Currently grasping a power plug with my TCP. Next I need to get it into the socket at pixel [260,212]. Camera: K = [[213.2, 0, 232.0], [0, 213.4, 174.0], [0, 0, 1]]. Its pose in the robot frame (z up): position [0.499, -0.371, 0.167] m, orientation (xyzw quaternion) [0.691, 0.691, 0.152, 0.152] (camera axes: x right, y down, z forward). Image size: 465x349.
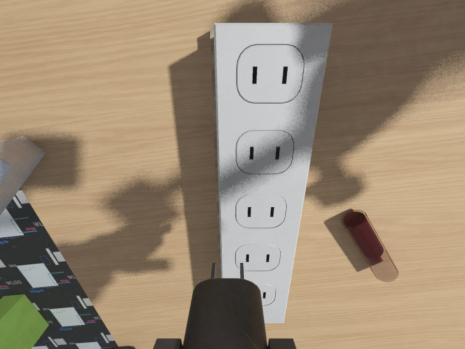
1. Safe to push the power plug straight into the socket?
Not yet. Move the power plug 18.9 mm right and 10.3 mm to the near side. Then slide it straight in.
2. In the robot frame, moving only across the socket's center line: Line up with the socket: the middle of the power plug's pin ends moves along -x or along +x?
-x
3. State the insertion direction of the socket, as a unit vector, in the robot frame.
[0.00, 0.00, -1.00]
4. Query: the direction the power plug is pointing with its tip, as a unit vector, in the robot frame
[0.00, 0.00, -1.00]
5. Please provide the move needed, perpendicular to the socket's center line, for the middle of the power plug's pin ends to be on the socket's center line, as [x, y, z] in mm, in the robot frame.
[-12.0, 17.9, 0.0]
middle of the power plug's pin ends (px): (227, 267)
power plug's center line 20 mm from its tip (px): (226, 309)
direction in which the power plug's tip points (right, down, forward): [0.00, -0.42, 0.91]
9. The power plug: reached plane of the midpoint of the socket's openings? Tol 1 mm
no
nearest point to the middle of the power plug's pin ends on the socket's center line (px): (268, 247)
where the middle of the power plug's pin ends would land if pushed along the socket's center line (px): (228, 229)
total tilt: 0.2°
